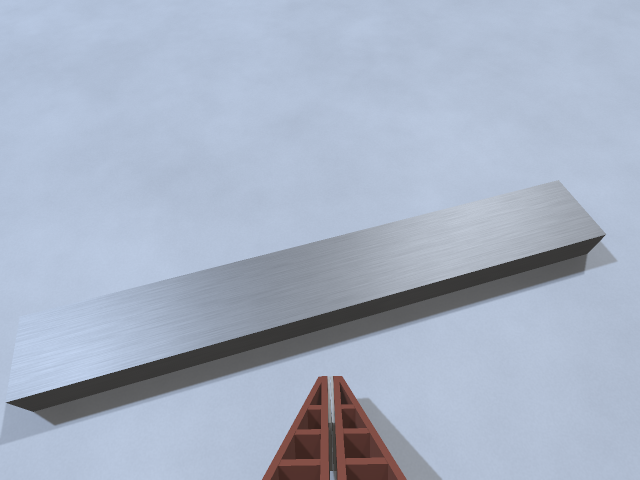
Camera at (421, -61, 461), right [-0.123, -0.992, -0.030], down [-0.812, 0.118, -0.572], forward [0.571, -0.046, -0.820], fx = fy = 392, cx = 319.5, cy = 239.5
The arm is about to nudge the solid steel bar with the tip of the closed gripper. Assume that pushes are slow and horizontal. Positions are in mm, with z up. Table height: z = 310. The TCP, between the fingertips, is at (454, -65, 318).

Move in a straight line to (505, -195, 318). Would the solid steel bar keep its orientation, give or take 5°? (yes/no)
yes
